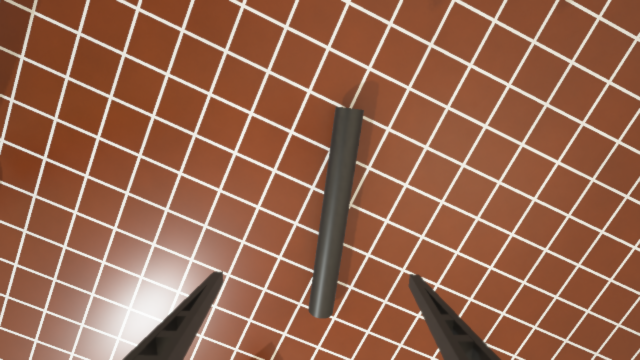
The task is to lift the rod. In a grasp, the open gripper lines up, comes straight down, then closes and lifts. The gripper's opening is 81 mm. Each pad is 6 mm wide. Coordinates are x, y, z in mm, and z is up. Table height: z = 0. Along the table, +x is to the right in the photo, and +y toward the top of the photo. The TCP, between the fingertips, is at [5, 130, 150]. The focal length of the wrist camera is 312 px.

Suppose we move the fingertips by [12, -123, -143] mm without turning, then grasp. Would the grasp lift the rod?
No.
